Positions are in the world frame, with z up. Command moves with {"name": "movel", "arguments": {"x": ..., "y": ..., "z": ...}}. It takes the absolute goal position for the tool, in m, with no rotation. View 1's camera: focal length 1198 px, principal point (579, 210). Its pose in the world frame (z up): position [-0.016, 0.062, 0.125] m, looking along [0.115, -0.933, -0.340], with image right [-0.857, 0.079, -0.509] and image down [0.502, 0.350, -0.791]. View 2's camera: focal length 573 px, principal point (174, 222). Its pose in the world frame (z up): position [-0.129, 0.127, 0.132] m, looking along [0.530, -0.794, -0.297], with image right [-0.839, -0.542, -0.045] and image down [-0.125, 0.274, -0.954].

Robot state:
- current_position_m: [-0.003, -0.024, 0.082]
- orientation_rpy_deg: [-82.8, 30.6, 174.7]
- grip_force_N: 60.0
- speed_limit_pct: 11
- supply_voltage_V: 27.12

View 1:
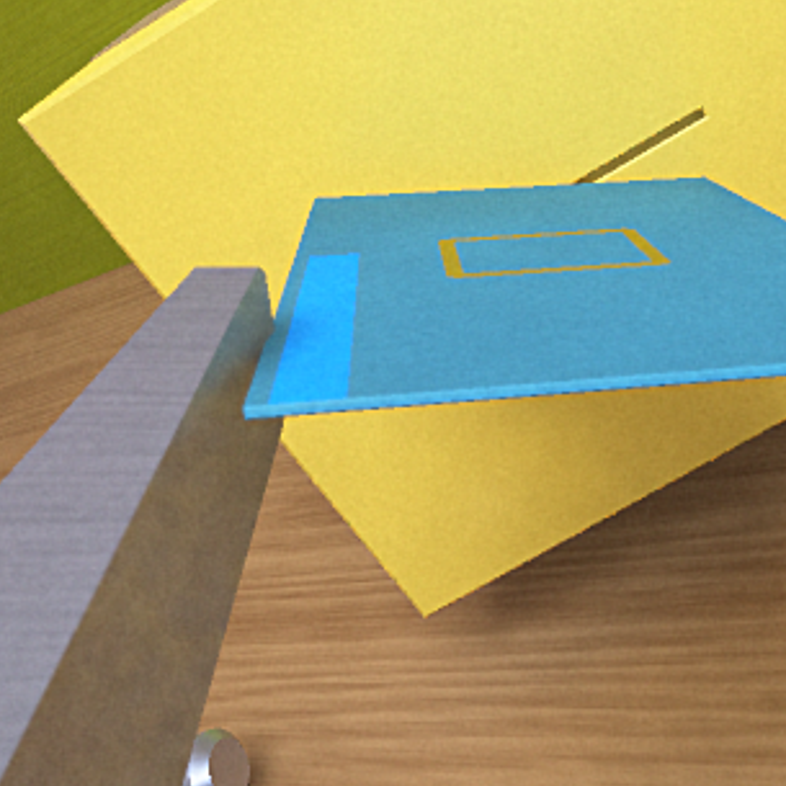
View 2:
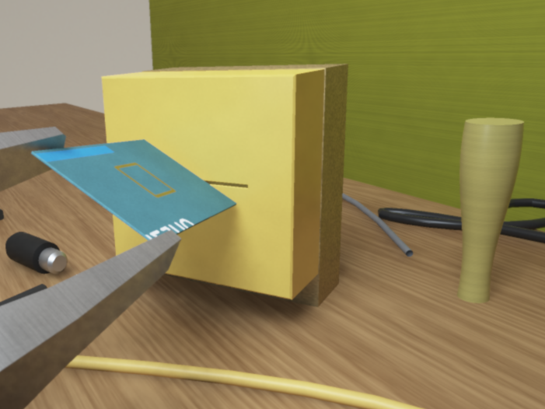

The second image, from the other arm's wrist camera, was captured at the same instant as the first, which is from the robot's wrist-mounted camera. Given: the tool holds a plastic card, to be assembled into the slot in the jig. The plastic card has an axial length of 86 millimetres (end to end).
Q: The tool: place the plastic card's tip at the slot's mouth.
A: {"name": "movel", "arguments": {"x": -0.004, "y": -0.028, "z": 0.076}}
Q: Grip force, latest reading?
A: 60.0 N
